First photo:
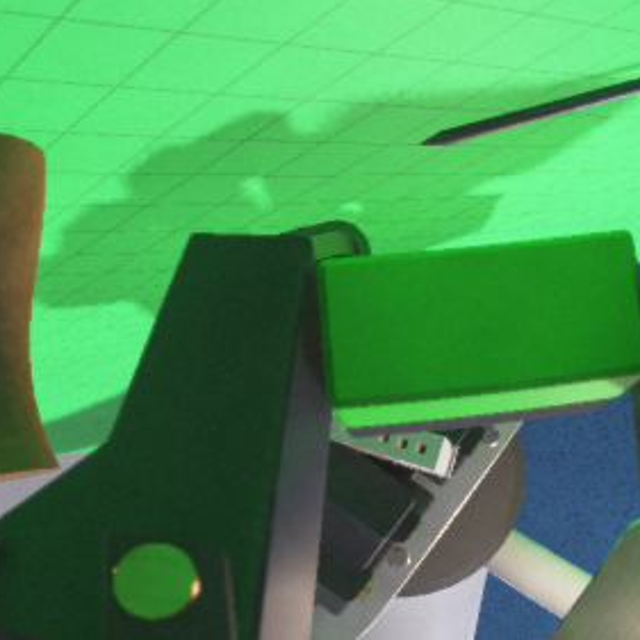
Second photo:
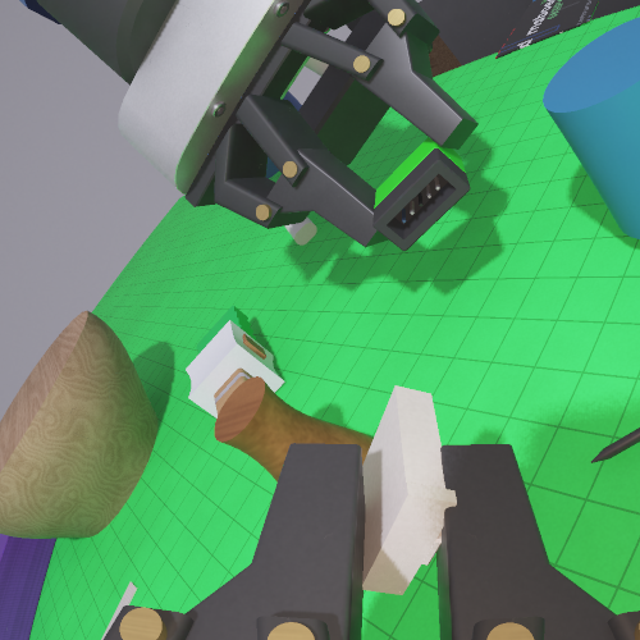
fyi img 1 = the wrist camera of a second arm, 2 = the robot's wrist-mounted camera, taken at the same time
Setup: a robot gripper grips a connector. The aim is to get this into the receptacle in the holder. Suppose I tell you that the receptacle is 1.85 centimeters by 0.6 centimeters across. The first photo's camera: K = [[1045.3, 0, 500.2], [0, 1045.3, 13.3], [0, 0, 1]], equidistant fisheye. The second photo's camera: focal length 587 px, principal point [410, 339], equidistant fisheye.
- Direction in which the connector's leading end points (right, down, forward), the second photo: [-0.09, -0.52, 0.85]
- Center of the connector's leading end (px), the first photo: [384, 437]
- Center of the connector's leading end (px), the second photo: [393, 434]
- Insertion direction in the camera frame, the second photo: [-0.02, -0.59, 0.81]
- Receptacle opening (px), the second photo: [421, 207]
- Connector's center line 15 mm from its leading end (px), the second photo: [400, 507]
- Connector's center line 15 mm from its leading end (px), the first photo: [395, 444]
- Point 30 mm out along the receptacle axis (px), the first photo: [457, 406]

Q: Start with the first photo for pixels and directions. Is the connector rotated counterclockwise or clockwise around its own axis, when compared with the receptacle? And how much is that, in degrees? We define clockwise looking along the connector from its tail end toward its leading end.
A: 23.4 degrees counterclockwise

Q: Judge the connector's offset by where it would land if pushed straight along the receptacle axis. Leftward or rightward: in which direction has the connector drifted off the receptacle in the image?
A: Leftward

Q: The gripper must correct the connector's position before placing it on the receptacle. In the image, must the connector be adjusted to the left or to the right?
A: To the right

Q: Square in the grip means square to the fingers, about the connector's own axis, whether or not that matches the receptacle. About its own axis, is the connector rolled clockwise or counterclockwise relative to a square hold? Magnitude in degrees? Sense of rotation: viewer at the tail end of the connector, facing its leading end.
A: 18.7 degrees clockwise

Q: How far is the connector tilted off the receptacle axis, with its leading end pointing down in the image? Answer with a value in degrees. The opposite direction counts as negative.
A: +0.8

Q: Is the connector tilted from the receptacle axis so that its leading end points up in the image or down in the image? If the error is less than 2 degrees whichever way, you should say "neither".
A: neither
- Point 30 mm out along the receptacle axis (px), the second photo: [425, 267]
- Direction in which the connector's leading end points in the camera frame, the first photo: [-0.02, -0.46, -0.89]
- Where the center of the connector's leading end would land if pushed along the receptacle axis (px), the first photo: [363, 371]

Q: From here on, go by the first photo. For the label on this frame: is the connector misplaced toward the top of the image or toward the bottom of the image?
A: Bottom
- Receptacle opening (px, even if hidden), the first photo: [469, 368]

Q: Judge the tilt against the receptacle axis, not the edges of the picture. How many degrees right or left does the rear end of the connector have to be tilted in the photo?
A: 5.8° left.
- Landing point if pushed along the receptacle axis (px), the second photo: [395, 236]
